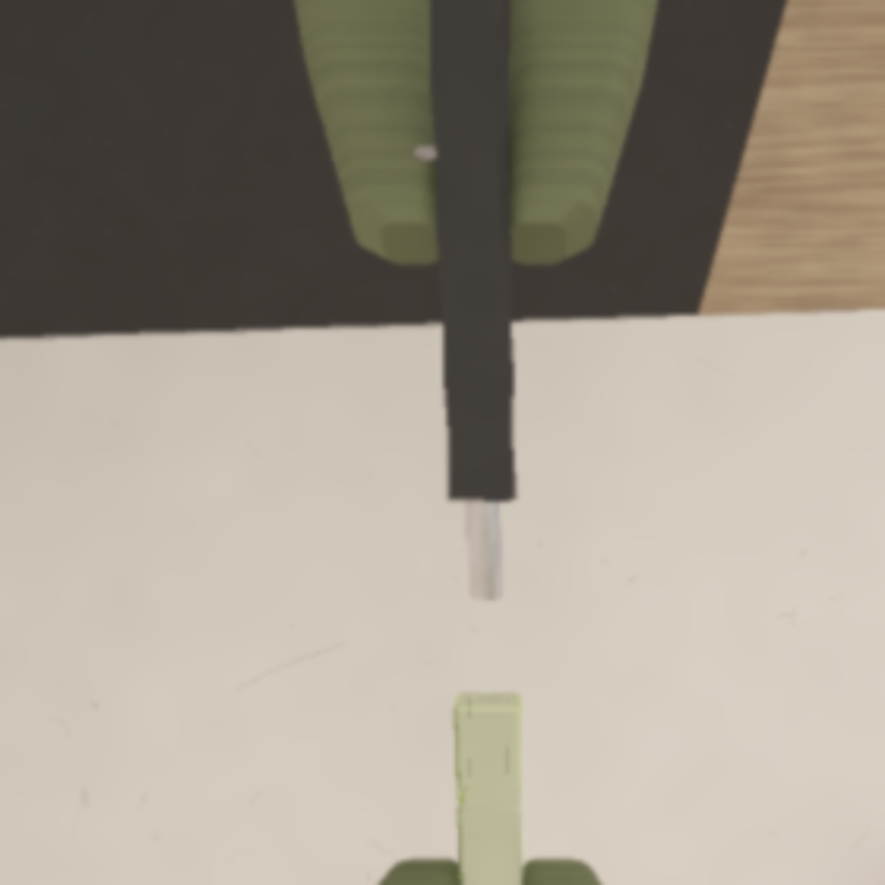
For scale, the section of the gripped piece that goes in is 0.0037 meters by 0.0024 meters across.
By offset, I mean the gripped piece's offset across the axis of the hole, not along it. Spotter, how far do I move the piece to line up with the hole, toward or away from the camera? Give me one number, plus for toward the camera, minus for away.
+4.5 mm
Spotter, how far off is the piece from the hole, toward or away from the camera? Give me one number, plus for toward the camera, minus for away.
-4.5 mm
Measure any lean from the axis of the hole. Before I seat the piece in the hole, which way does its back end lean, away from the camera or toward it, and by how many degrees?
Away from the camera, by 2.4 degrees.
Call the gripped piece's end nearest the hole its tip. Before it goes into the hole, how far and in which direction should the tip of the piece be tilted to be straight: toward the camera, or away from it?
2.4° away from the camera
